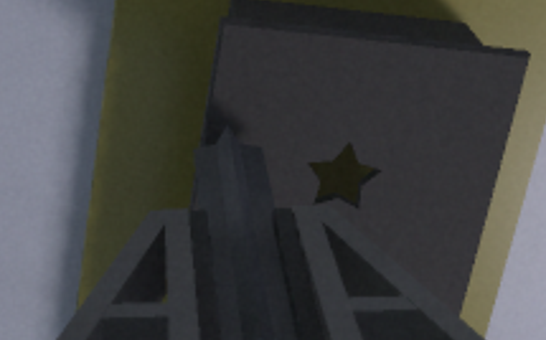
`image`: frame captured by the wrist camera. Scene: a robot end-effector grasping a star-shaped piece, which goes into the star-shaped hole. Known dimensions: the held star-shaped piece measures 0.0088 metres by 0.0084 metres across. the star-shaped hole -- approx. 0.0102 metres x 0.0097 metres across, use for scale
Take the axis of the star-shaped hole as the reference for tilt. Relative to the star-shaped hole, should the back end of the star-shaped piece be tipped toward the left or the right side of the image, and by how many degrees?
Toward the right side, 2 degrees
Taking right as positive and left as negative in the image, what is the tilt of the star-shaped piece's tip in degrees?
2°
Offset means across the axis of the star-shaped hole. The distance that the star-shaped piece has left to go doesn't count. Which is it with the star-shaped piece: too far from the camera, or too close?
Too close to the camera, 9.4 mm.
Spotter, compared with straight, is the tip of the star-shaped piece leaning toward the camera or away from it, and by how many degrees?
Away from the camera, 4°
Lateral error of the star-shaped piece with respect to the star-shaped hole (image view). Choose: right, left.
Left
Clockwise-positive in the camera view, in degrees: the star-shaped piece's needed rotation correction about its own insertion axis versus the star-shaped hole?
9°
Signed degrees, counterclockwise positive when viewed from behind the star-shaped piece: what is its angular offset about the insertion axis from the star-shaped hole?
+9
